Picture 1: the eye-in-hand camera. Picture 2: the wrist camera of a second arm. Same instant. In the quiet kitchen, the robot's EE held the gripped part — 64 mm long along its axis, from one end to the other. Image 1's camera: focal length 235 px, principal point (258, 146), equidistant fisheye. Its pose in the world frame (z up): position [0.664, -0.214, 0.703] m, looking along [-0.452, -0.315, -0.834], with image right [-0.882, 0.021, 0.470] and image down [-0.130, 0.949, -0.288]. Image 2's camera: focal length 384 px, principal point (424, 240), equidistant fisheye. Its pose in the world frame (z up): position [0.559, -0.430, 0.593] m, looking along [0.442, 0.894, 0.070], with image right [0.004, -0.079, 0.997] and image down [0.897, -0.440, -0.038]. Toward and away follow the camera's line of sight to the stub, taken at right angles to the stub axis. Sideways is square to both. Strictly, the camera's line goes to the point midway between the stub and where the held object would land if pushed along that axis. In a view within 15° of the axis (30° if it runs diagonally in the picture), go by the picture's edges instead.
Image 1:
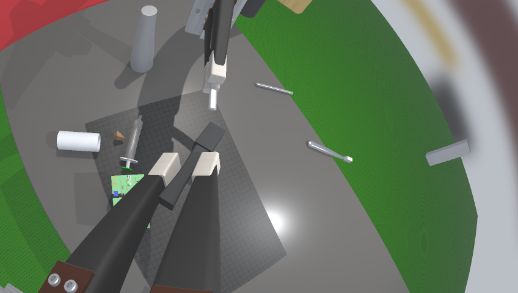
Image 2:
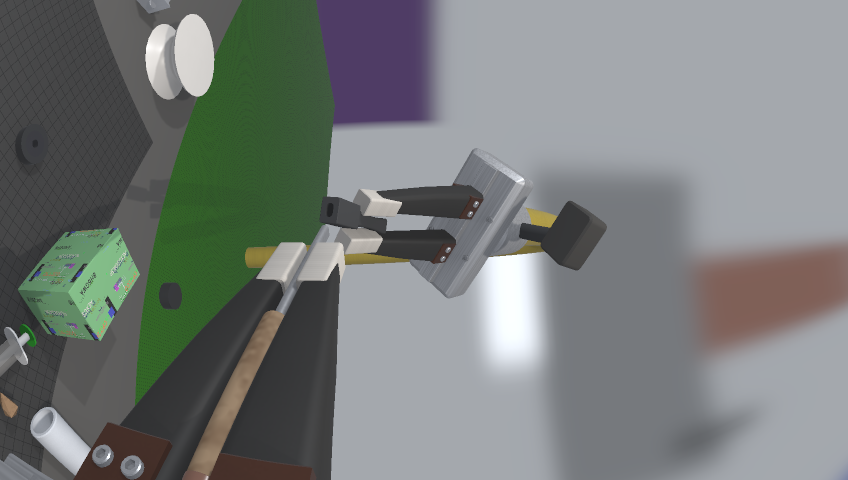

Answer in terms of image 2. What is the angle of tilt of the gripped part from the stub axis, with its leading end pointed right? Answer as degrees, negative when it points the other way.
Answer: -29

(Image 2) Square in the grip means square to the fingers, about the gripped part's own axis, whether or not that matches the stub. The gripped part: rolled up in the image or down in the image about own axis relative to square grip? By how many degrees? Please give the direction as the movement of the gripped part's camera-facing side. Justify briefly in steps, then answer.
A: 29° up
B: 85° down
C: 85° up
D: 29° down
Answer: Across its leading end, its midline runs from (327, 223) to (331, 196)
Square in the fingers, that would run from (322, 220) to (336, 198)
So it's rolled about 29° up in the image
=> A

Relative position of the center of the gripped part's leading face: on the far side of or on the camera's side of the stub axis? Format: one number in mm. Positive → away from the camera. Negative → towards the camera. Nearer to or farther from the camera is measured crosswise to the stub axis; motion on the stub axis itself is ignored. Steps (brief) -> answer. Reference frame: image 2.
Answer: Image 2: leading end at (329, 209), stub at (325, 230)
Image 1: leading end at (215, 130), stub at (212, 110)
Let g be the gap along the axis, d the offset away from image 2's camera, and s the offset to the right in image 2
s ≈ -3.0 mm
In image 2 it looks 8.8 mm out along the axis: 0.48 g - 0.88 d - 0.02 s = 8.8
In image 1 it looks 13.4 mm out along the axis: 0.85 g + 0.15 d - 0.5 s = 13.4
Solving: g = 14.4 mm, d = -2.1 mm
=> -2.1
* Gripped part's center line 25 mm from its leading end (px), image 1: (199, 153)
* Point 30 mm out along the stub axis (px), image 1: (211, 150)
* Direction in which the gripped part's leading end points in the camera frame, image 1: [0.28, -0.61, 0.74]
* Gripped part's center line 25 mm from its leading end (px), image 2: (353, 217)
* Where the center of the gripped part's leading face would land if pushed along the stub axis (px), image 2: (321, 223)
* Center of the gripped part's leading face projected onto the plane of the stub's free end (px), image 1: (216, 111)

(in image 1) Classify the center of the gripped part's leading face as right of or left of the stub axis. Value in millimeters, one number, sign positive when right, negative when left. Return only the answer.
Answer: 2.9

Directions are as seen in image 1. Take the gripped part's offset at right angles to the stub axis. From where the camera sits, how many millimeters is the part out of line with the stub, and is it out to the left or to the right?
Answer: 2.9 mm, to the right
